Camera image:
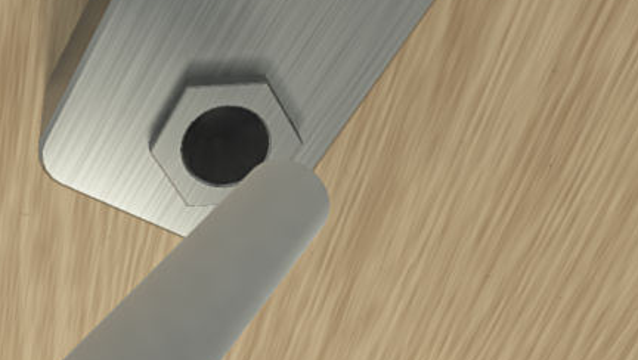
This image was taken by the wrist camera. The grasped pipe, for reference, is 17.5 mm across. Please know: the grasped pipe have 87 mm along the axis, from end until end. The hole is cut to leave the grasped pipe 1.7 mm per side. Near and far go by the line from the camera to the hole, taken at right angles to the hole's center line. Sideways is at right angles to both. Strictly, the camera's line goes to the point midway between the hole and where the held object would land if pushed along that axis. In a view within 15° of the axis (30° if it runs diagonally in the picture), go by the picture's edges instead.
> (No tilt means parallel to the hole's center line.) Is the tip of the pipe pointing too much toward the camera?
No
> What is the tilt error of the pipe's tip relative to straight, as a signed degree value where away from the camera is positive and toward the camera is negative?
+14°
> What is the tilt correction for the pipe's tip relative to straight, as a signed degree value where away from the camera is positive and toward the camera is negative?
-14°
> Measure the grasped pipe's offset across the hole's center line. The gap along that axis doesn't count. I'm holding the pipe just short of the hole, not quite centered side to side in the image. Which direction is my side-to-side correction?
Leftward.
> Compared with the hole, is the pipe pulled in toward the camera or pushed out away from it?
Pulled in
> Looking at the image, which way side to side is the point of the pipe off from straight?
Right
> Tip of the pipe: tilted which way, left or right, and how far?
28° to the right
